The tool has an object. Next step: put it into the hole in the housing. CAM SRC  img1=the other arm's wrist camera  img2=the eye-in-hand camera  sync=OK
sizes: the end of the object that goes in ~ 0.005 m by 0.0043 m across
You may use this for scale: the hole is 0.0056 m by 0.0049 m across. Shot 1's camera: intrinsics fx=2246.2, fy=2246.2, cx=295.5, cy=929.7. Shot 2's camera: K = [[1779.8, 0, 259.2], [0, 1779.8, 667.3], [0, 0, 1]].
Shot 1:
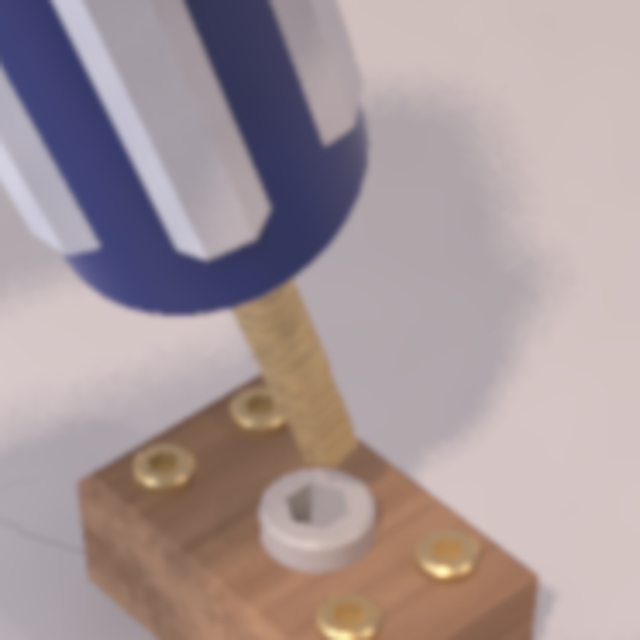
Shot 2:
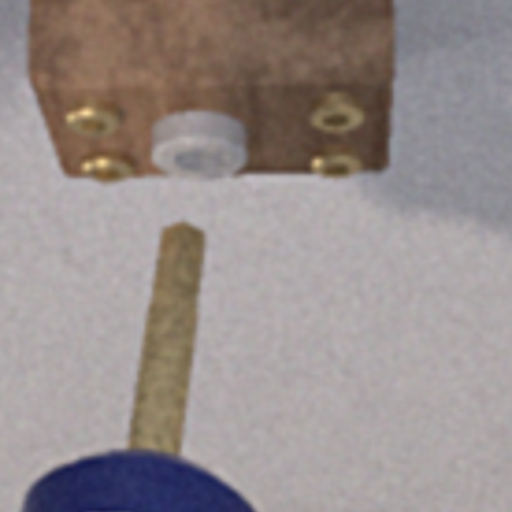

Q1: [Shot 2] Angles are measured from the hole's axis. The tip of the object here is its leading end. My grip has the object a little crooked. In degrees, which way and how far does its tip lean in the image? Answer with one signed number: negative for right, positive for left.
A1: -6°

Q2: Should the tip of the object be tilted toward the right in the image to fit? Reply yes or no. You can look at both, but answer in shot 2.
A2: no

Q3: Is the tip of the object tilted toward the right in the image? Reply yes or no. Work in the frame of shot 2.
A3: yes

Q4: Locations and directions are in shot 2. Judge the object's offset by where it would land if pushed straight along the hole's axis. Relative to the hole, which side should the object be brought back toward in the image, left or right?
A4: Right

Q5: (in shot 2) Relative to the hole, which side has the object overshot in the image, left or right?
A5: Left

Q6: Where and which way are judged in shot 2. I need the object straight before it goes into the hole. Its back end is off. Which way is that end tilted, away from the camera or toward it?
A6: Toward the camera.

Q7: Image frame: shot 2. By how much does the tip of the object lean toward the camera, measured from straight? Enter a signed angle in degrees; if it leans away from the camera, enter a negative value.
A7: -21°

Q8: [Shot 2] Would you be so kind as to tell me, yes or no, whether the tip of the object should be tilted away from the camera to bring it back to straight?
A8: No
